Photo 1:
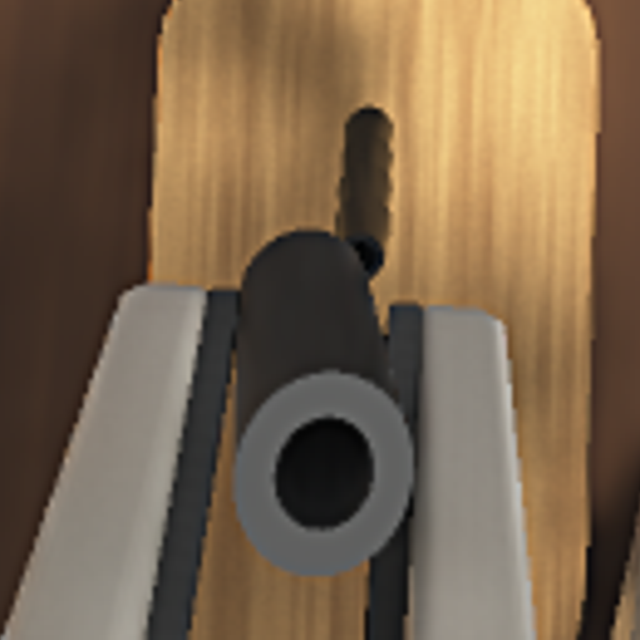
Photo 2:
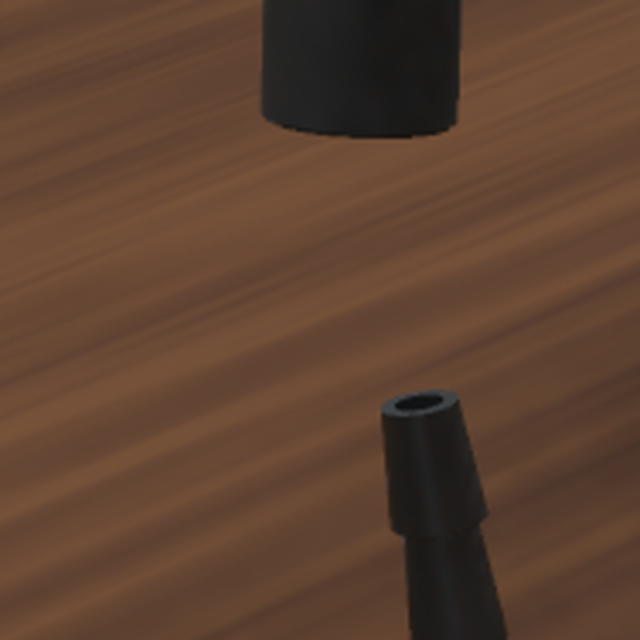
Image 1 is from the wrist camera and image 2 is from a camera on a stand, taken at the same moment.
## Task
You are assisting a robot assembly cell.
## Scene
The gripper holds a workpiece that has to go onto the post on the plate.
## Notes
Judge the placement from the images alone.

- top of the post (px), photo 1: [360, 257]
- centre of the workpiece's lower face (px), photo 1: [303, 300]
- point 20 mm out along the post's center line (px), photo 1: [352, 386]
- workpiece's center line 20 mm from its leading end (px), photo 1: [315, 396]
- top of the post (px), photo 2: [419, 402]
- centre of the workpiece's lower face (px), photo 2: [359, 121]
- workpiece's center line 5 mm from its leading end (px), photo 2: [361, 27]
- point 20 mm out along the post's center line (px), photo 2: [356, 35]
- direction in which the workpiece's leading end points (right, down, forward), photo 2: [-0.06, 0.93, 0.36]
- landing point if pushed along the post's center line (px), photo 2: [402, 376]
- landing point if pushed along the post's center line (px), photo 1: [315, 218]
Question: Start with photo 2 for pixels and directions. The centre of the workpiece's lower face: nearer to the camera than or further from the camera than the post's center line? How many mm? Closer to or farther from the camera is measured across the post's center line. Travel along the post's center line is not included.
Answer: further, 5.3 mm
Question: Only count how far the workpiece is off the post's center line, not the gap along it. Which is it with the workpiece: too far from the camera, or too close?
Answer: Too far from the camera, 5.3 mm.
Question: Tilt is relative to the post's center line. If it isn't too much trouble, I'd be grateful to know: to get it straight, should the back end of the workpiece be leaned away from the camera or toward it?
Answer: Toward
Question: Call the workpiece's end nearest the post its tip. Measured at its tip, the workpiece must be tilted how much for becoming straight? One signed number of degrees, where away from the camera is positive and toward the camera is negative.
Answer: +3°
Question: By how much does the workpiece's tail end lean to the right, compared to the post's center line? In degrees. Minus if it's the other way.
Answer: +11
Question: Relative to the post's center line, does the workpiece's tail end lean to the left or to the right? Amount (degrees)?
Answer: right, 11°
